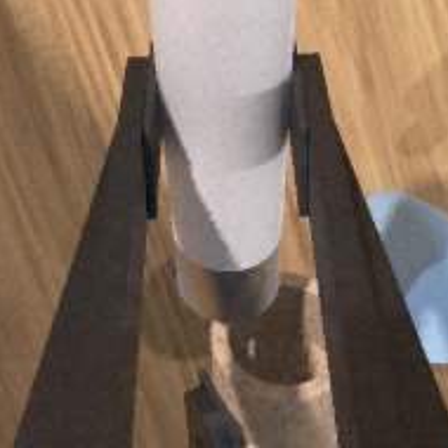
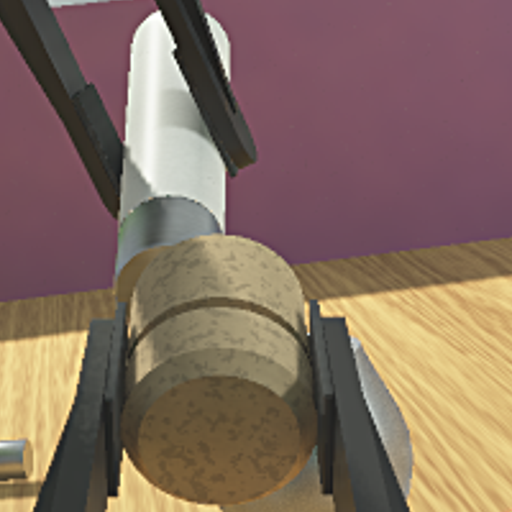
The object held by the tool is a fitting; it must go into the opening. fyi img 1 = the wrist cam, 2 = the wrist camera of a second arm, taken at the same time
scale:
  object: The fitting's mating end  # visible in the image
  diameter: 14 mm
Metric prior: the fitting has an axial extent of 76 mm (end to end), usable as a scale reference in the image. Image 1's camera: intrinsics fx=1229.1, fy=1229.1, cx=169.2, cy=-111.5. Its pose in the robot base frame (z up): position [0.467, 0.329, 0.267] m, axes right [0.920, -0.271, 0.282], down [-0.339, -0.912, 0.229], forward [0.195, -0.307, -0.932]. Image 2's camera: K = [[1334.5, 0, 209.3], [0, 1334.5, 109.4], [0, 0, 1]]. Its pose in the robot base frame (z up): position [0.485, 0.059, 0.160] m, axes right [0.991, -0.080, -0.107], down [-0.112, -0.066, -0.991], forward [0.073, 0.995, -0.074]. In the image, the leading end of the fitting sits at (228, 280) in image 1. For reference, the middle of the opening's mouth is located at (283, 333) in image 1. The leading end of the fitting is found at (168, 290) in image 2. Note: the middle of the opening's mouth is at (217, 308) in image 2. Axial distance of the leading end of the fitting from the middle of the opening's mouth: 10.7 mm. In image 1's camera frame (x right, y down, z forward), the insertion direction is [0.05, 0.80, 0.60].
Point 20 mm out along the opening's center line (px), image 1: (284, 244)
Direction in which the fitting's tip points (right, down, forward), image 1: [0.04, 0.80, 0.60]
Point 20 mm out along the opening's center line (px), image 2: (216, 223)
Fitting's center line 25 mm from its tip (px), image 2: (173, 193)
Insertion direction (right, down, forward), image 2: [0.00, 0.43, -0.90]
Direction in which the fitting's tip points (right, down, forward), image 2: [0.00, 0.43, -0.90]
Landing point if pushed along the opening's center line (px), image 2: (165, 339)
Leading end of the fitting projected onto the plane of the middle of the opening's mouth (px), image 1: (229, 326)
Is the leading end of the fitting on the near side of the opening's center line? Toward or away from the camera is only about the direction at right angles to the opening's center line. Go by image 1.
No
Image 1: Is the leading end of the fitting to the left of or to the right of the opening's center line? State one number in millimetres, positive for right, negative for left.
-7.6
